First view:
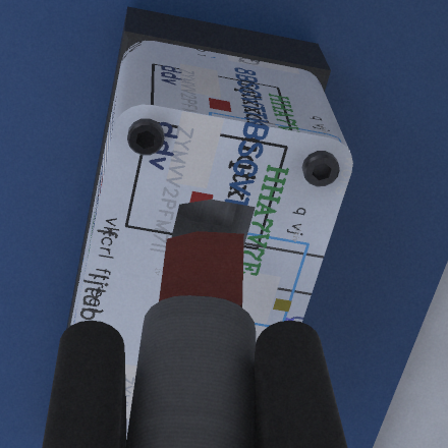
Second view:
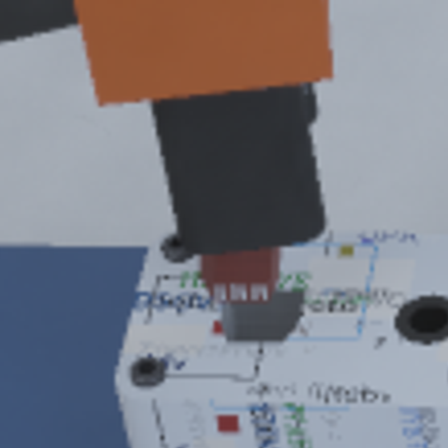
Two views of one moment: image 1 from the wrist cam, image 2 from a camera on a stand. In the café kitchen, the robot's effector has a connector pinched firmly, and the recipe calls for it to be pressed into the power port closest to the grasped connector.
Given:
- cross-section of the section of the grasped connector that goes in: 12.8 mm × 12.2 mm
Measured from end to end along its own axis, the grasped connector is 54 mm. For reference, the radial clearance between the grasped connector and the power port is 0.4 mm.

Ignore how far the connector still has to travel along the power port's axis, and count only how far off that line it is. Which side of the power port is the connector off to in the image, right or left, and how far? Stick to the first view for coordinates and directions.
Left, 1 mm
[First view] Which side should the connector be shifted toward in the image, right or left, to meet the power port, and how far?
Right, 1 mm
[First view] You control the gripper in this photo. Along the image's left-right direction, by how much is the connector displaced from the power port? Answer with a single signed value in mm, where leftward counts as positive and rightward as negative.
+1 mm
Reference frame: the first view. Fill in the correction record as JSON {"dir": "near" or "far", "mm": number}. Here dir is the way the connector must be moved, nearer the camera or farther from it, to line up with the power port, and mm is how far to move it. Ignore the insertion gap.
{"dir": "far", "mm": 2}
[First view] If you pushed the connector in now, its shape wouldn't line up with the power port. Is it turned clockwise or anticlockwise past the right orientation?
It's turned anticlockwise past it.
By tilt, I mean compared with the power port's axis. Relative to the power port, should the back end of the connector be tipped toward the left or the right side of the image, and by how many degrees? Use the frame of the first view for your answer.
Toward the right side, 6 degrees
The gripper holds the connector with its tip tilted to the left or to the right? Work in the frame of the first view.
The tip is tilted to the right.
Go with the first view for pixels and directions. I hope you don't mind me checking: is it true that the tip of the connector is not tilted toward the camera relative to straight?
No
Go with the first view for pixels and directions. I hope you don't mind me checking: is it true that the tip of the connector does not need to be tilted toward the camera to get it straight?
Yes
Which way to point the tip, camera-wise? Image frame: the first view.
Away from the camera.
